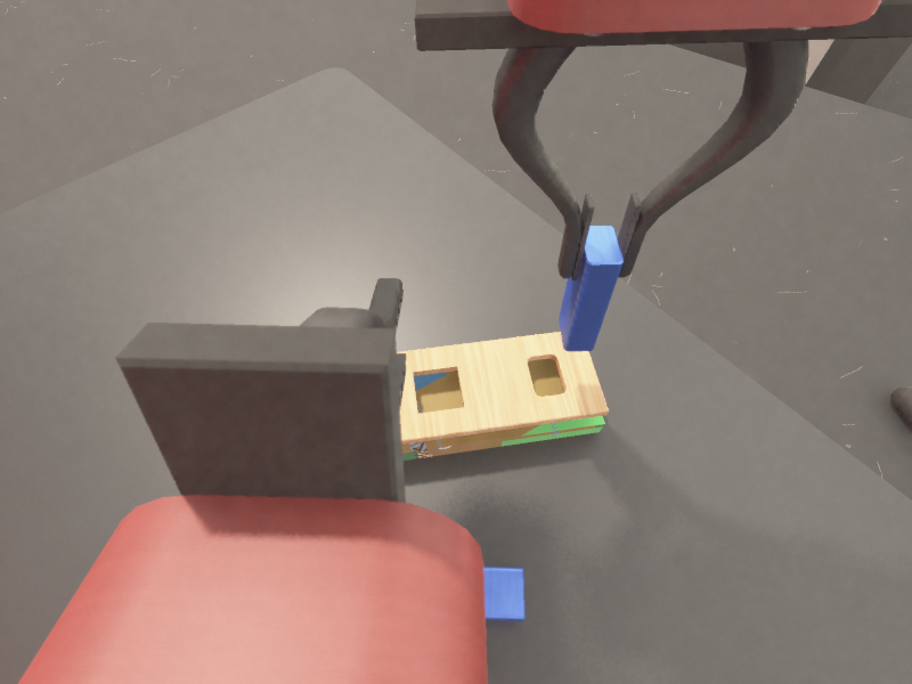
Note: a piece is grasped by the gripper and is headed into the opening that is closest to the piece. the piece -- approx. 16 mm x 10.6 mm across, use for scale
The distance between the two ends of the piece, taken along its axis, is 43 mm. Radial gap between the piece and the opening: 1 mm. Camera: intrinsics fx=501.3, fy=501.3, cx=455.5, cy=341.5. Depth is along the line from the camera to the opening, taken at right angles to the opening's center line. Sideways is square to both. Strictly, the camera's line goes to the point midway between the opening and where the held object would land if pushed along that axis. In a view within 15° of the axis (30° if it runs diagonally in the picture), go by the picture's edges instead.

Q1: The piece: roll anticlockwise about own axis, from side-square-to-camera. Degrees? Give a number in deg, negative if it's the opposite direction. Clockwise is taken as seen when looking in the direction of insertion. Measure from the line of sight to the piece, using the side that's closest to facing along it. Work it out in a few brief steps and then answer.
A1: Across its tip, its midline runs from (561, 334) to (589, 333)
Square to the camera, that would run from (562, 330) to (589, 337)
So it's rolled about 20° anticlockwise
=> 20
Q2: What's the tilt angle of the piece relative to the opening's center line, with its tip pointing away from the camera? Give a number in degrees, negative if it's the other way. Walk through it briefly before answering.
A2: Tip at (575, 333)
30 mm back along its center line: (592, 274)
If it were straight, that would be at (597, 281)
The difference has a component of 5.3 px further from the camera
At about 2.54 px/mm, that's 5.3 / 2.54 = 2.1 mm
Its tail end leans asin(2.1 / 30) = 4° that way, so its tip points nearer to the camera
=> -4
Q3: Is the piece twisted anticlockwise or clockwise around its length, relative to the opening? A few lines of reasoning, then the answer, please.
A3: Across its tip, its midline runs from (561, 334) to (589, 333)
Matched to the opening, that would run from (562, 335) to (588, 331)
So it's rolled about 8° clockwise
=> Clockwise
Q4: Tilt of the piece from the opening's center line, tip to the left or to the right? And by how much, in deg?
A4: 4 degrees right
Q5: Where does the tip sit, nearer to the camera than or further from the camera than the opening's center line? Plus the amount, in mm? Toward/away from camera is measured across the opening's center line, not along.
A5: 4.3 mm further
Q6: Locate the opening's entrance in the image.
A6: (546, 374)
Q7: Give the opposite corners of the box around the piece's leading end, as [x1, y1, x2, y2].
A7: [559, 316, 593, 351]
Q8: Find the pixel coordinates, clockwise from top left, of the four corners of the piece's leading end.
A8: (559, 317), (586, 316), (593, 350), (564, 351)
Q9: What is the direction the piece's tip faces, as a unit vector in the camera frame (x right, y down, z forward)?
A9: [0.02, 0.59, 0.81]
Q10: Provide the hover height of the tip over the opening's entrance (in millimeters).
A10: 27.9
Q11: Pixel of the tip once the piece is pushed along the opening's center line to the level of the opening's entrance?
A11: (560, 370)
